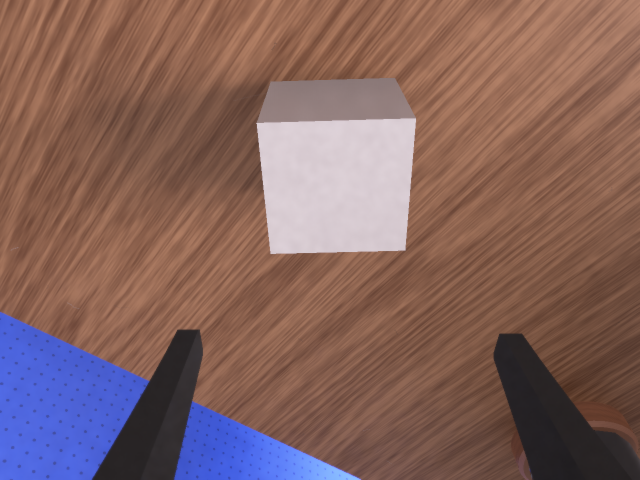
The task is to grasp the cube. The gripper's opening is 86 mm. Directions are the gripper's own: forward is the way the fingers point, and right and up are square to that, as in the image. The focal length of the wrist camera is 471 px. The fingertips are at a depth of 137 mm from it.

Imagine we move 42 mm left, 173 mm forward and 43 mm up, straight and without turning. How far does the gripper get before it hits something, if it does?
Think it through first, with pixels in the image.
Path of the gripper's tip: (349, 341) to (261, 56)
Height above the table: 135 mm to -38 mm
After 79 mm, a finger hits the cube at (412, 165).
Answer: About 79 mm

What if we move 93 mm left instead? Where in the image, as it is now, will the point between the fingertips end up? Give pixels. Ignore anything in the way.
(29, 337)

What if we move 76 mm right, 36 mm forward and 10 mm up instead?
(565, 248)

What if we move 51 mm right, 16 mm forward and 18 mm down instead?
(491, 347)

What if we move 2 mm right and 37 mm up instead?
(365, 233)

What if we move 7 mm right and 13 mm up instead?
(376, 308)

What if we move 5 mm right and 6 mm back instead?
(367, 358)

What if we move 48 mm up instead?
(359, 196)

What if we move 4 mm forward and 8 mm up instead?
(349, 312)
